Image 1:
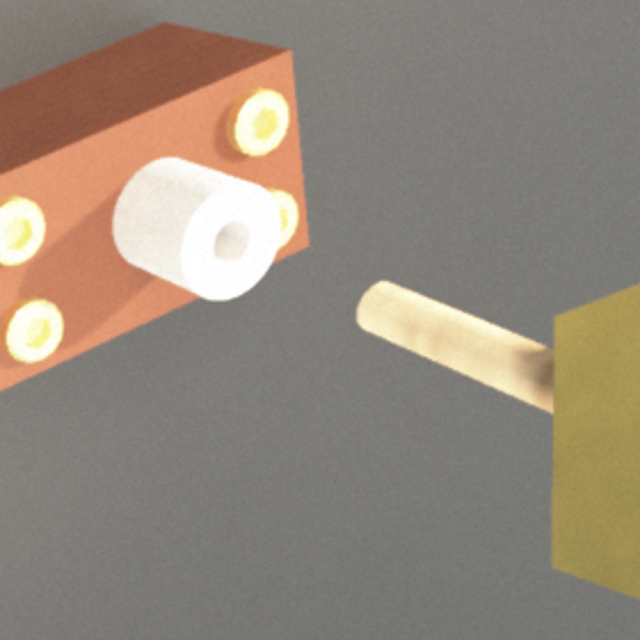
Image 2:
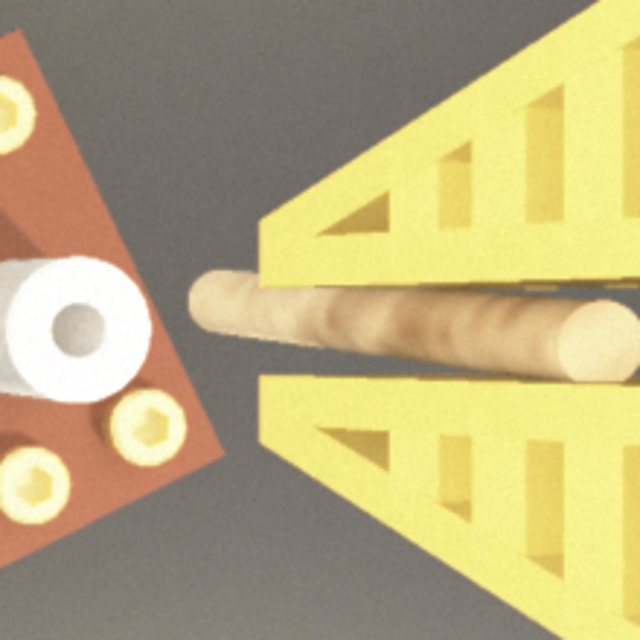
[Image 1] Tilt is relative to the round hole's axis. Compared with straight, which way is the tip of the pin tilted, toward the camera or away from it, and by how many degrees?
Toward the camera, 3°
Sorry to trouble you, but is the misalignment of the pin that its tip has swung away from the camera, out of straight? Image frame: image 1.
No
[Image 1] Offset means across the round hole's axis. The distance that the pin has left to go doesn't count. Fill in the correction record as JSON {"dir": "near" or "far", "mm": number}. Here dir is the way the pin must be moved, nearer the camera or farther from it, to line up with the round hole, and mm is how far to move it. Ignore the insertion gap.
{"dir": "far", "mm": 2.4}
